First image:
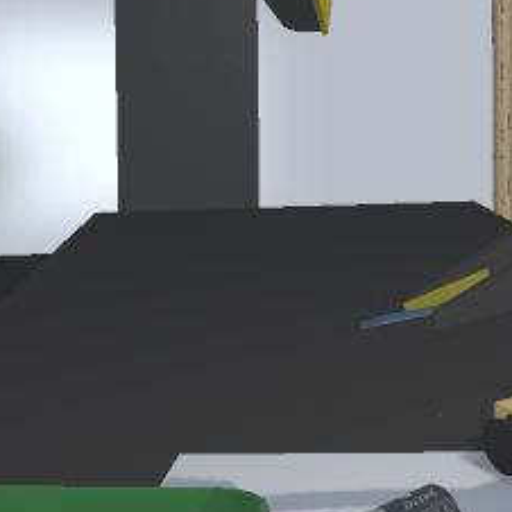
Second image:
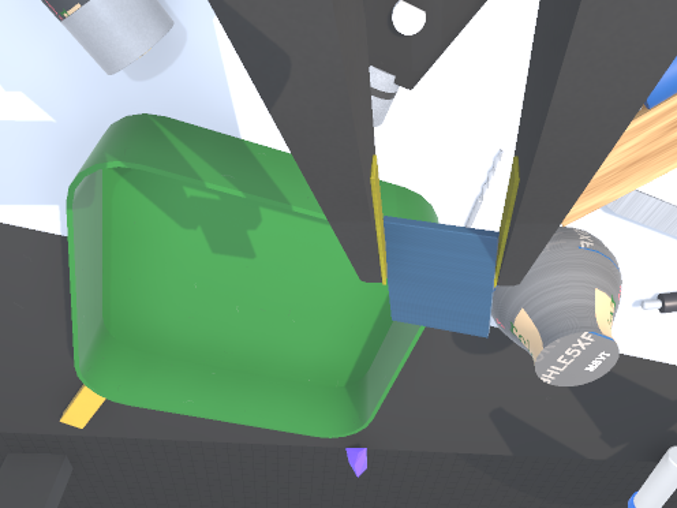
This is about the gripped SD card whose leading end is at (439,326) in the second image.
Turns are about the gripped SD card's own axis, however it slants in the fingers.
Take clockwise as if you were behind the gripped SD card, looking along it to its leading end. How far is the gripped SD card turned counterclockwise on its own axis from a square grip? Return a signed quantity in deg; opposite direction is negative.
-13
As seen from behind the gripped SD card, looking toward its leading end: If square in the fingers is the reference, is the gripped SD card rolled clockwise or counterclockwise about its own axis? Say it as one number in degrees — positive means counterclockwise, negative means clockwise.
-13
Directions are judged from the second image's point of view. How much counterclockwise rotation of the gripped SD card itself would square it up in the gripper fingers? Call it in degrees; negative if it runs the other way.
13
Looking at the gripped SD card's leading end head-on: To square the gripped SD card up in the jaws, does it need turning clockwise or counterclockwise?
clockwise
